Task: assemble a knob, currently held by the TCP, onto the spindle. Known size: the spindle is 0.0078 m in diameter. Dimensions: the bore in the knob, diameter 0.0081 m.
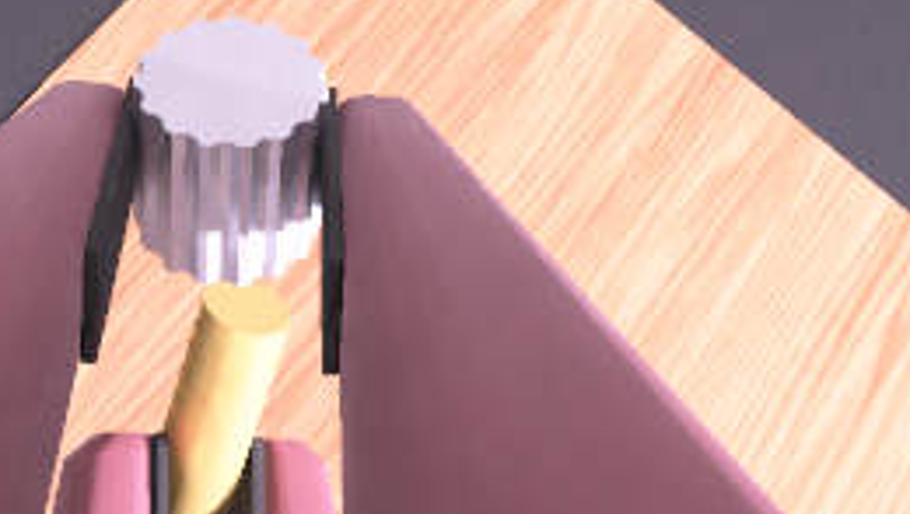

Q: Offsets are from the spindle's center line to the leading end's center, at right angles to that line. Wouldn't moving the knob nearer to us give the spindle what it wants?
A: No

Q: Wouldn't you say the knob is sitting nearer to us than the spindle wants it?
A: Yes

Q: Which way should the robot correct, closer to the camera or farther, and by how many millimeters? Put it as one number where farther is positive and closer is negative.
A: +10.7 mm

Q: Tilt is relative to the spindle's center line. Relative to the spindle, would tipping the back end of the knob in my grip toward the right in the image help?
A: Yes

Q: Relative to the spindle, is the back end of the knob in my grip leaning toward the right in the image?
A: No

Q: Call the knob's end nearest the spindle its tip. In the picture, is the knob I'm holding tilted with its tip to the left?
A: No

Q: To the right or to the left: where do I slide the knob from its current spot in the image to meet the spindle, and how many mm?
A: To the right, 3.8 mm

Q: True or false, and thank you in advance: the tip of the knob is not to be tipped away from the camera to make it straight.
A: True
